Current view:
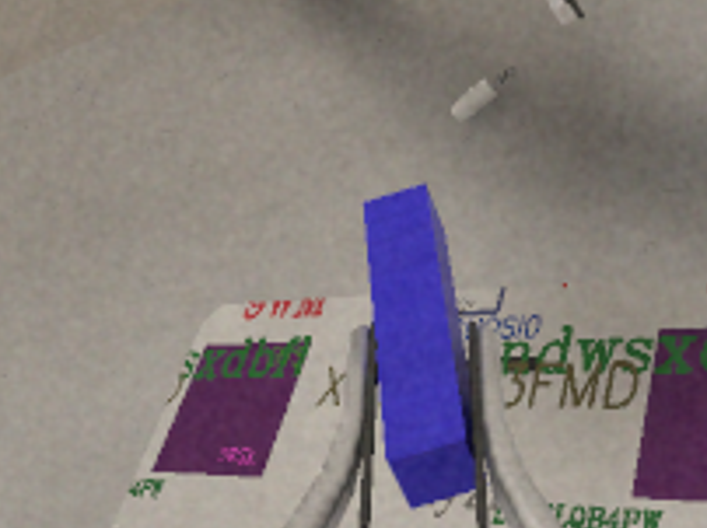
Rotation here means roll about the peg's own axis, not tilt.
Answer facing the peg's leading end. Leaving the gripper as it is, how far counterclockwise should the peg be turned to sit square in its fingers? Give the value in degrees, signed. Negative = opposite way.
17

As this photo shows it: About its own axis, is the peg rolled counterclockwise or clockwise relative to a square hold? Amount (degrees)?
counterclockwise, 17 degrees
